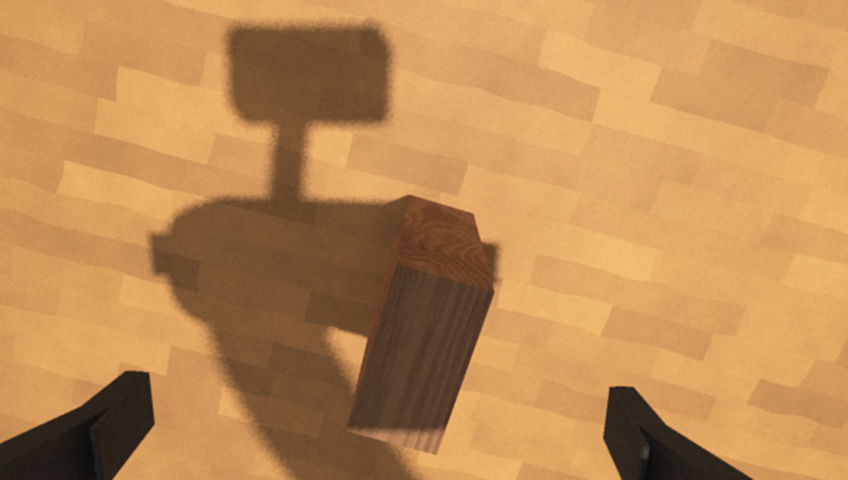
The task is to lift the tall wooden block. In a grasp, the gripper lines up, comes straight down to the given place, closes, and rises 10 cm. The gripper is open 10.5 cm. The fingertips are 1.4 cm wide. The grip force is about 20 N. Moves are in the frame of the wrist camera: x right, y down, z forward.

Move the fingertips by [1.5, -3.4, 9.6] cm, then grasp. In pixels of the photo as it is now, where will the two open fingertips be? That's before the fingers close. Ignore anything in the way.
[300, 245] and [571, 254]

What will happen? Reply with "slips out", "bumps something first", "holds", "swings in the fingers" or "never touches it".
holds

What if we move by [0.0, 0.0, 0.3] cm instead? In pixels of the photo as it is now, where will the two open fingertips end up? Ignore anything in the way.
[159, 394] and [601, 408]

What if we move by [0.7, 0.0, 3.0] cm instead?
[225, 370] and [600, 382]

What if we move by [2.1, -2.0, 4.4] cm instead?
[284, 293] and [631, 304]

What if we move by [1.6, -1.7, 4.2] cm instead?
[266, 304] and [615, 315]

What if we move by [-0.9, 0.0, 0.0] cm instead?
[113, 399] and [566, 413]

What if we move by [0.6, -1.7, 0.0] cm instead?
[178, 324] and [631, 338]
